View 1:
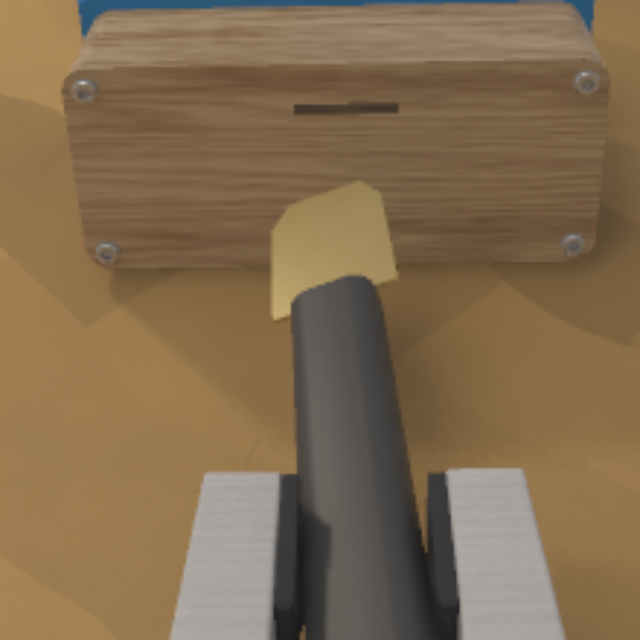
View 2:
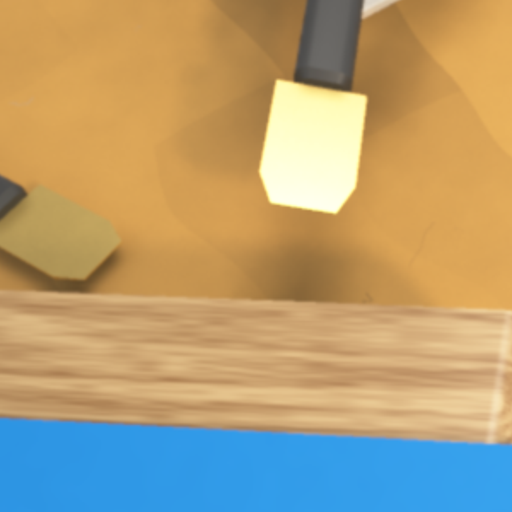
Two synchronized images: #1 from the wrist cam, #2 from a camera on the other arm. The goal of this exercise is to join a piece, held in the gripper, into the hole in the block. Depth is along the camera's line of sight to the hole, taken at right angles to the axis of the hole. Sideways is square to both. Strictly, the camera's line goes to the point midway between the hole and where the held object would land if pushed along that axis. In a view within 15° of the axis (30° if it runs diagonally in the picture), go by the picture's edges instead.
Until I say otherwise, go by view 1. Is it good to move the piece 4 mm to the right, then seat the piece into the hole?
No. Tilt the piece's tail end 4 degrees to the left and 4 degrees further from the camera, pivoting on its tip. Roll it 19 degrees clockwise, as seen from its tail end. Then make that move, and guide it straight in.
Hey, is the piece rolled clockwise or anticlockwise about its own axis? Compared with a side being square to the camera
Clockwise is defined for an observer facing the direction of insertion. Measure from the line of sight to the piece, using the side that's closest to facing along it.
Anticlockwise
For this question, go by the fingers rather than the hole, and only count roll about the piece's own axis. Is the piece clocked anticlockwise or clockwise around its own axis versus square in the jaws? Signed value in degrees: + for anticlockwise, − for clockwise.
19
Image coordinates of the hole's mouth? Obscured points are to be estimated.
[346, 109]
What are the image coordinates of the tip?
[324, 194]
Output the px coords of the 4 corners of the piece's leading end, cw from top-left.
[289, 205], [359, 180], [359, 182], [290, 207]
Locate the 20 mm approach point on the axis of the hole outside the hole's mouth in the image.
[346, 154]
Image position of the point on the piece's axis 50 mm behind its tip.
[341, 351]
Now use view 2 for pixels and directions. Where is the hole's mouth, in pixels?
[250, 329]
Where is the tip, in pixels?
[303, 207]
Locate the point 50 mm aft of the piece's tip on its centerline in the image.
[328, 49]
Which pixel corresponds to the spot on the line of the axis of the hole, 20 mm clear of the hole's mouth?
[271, 257]
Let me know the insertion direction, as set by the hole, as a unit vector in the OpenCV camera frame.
[-0.10, 0.83, -0.54]
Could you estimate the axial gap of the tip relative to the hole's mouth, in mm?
35 mm
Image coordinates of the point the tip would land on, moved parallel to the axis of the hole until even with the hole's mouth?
[269, 330]
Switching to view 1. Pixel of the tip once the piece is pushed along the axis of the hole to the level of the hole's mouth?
[327, 109]
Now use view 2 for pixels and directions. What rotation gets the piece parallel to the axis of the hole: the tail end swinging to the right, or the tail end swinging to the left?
Right
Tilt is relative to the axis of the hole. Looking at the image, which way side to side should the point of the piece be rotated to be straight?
Left
